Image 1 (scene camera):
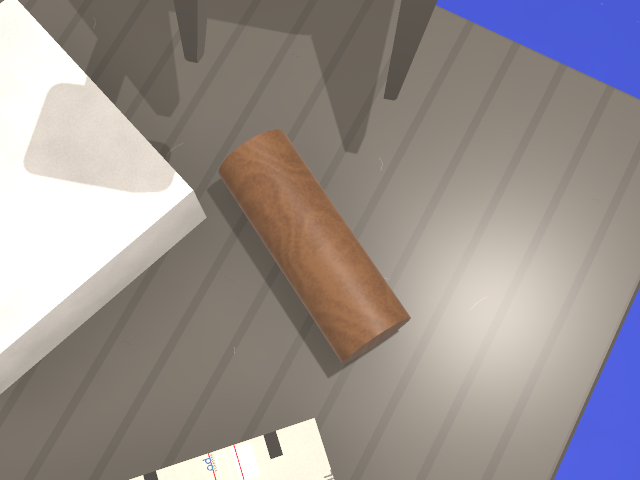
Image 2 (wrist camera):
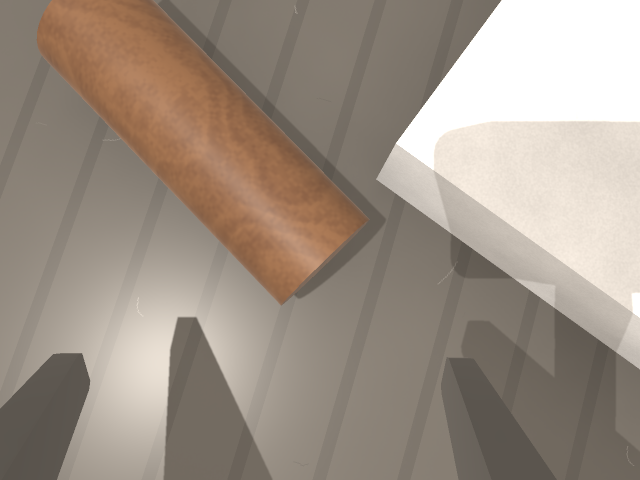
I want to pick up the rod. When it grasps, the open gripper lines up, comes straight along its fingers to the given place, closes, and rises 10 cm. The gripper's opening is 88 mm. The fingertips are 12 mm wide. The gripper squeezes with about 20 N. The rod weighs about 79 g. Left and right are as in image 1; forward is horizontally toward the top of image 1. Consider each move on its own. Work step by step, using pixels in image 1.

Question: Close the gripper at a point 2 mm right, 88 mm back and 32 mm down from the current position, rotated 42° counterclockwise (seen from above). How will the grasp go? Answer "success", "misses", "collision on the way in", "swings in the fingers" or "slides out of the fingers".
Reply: Open fingertips: (216, 320) and (377, 230)
Their height above the table: 23 mm
Way in: clear.
The fingers overlap it by 26 mm from their tips.
Width at the pads: 38 mm
Once gripped, the pads press on it head-on.
Weight: about 79 g
Center of mass: (312, 244)
The pads can hold that.
Answer: success

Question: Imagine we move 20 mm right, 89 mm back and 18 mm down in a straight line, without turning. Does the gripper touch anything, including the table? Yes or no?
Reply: Path of the gripper's tip: (292, 76) to (336, 271)
Height above the table: 55 mm to 37 mm
Nothing is in the way.
Answer: No
